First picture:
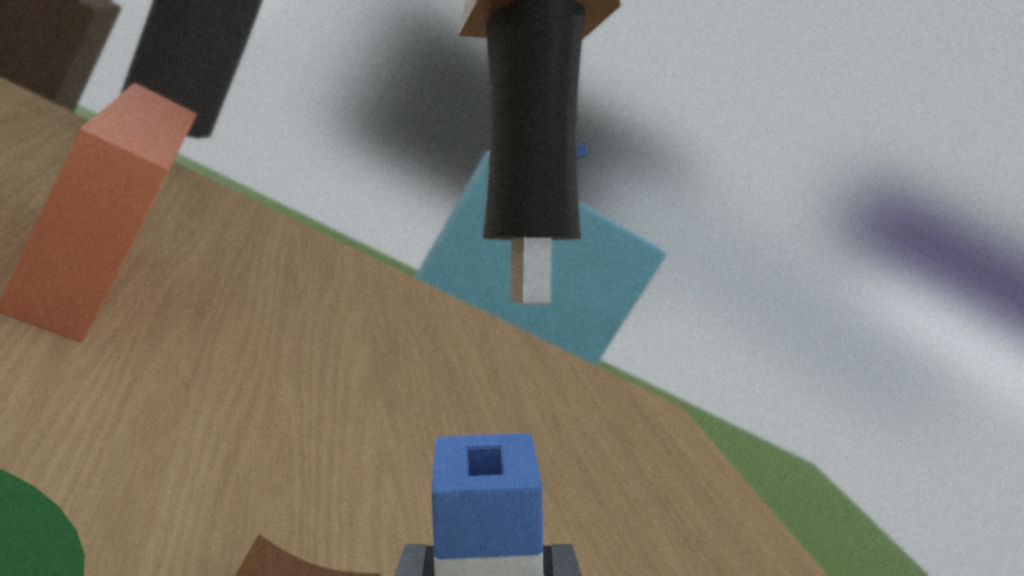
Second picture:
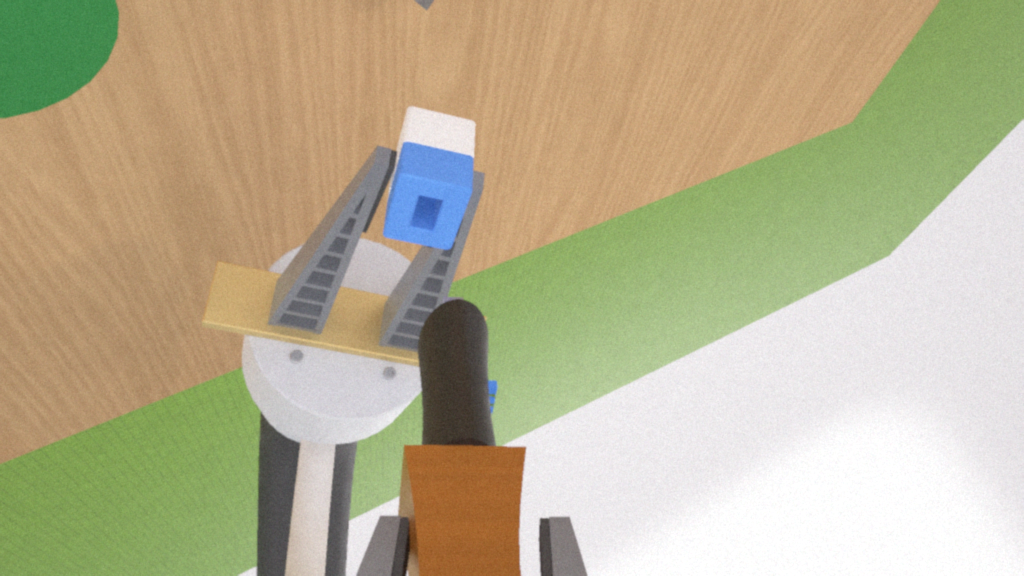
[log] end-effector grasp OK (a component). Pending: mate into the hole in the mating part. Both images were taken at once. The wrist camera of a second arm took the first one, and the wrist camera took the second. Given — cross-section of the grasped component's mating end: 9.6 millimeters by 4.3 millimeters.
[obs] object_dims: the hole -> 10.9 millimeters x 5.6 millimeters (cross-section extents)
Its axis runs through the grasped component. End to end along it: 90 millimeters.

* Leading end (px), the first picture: [529, 302]
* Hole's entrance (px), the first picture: [485, 459]
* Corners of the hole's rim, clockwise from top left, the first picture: [468, 447], [500, 446], [504, 473], [468, 474]
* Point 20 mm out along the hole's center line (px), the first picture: [482, 343]
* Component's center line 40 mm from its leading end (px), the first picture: [533, 47]
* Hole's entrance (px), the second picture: [426, 214]
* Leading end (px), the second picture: [451, 312]
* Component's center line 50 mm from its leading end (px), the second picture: [460, 514]
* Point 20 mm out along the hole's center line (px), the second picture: [419, 280]
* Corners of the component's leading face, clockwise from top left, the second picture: [443, 296], [462, 297], [458, 327], [440, 326]
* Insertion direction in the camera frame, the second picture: [0.00, -0.78, 0.63]
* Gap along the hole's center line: 26.6 mm
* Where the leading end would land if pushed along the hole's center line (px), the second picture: [456, 222]
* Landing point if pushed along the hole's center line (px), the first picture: [531, 459]
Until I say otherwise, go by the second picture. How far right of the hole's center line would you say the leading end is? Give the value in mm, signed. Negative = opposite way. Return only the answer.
7.3
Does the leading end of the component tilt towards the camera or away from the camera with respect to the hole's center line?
Away
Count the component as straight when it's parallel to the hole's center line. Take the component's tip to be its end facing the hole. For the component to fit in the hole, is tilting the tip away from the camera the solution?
No
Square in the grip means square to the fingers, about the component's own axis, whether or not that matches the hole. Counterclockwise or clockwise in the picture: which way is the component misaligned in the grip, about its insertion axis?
clockwise
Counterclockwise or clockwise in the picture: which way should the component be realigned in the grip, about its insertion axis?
counterclockwise
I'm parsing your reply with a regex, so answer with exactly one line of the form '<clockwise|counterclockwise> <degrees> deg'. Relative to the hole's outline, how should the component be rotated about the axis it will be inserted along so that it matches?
clockwise 8.5 deg
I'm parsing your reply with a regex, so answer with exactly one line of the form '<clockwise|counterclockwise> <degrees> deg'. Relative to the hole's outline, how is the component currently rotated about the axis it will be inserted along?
counterclockwise 8.5 deg
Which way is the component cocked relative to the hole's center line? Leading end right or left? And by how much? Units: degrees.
Left, 4.0°
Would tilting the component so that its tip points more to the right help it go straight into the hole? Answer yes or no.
yes
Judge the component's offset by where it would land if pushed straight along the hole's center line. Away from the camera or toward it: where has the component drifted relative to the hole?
Away from it
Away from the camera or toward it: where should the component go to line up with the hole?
Toward it
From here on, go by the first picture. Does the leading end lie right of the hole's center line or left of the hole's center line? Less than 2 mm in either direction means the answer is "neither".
Right
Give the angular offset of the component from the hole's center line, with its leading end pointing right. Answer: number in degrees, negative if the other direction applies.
-1.8
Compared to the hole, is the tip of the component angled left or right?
Left.
